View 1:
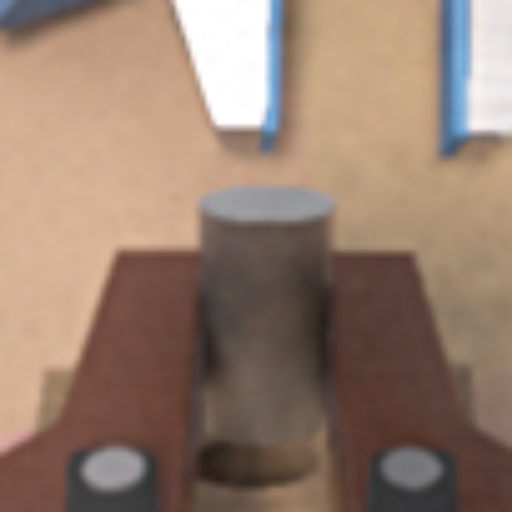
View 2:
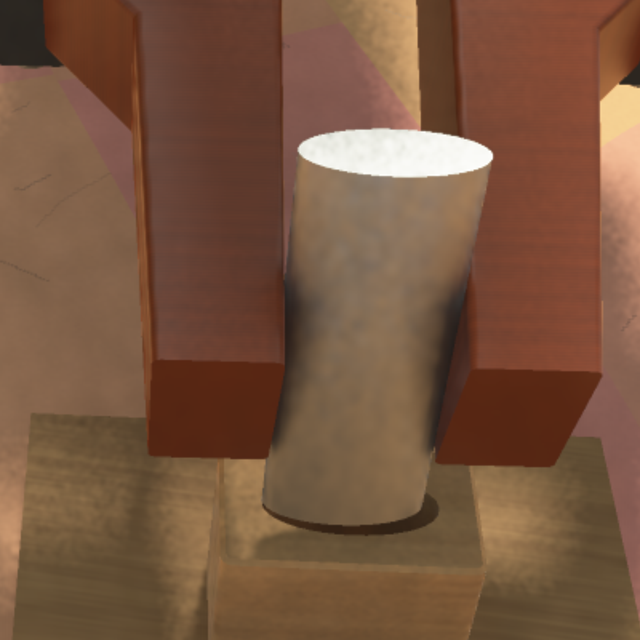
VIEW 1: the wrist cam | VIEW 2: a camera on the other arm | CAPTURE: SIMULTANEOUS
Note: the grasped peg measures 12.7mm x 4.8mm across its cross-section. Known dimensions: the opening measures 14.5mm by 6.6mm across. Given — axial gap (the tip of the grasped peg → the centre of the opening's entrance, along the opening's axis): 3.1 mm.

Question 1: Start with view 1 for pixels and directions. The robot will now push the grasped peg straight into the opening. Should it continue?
Not yet. Shift the grasped peg 1.3 mm left and 2.5 mm closer to the camera. Then slide it straight in.

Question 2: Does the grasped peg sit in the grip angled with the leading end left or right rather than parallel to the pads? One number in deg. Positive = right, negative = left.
0.0
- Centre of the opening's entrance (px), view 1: [253, 462]
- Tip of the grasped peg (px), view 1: [263, 426]
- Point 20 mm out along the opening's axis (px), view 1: [249, 352]
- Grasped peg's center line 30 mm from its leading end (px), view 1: [266, 239]
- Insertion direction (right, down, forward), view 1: [-0.03, 0.71, 0.71]
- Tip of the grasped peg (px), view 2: [342, 501]
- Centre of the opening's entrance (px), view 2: [350, 504]
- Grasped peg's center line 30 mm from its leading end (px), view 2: [386, 211]
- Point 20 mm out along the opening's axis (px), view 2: [383, 321]
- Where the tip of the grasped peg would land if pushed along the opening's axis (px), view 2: [337, 527]
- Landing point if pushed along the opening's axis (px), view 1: [264, 442]

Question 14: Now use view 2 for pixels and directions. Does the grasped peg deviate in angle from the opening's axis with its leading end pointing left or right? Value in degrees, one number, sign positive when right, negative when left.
0.9

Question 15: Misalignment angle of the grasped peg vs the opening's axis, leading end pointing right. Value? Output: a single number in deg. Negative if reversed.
0.9

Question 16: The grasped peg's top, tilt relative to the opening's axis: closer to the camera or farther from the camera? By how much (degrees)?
Closer, 2.2 deg

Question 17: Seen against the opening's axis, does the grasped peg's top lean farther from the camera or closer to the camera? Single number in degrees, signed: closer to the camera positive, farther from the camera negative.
2.2
